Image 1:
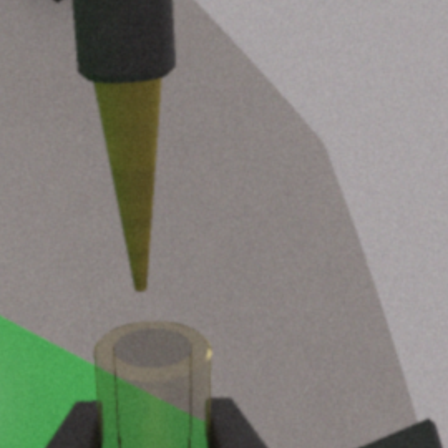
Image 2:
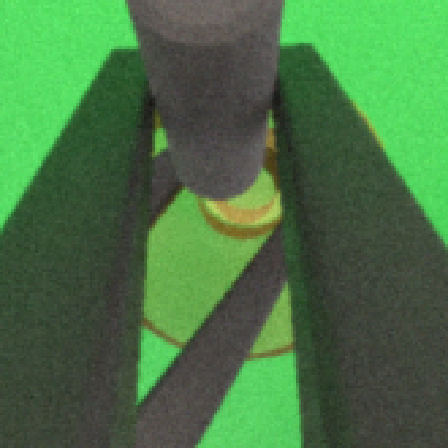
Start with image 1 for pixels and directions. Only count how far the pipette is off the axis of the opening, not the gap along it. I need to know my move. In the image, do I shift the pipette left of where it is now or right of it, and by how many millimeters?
Right of it, 1.3 mm
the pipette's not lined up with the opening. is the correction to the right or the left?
to the right
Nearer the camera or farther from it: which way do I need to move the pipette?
Farther from it.
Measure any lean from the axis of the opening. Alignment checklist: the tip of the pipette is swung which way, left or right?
right
